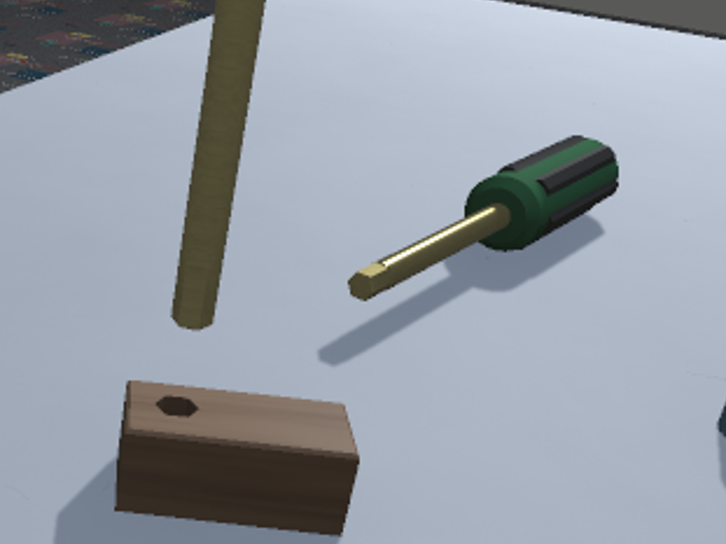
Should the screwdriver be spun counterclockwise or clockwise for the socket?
Counterclockwise
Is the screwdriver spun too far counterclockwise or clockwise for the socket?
Clockwise
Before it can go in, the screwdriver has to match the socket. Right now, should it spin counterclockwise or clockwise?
counterclockwise
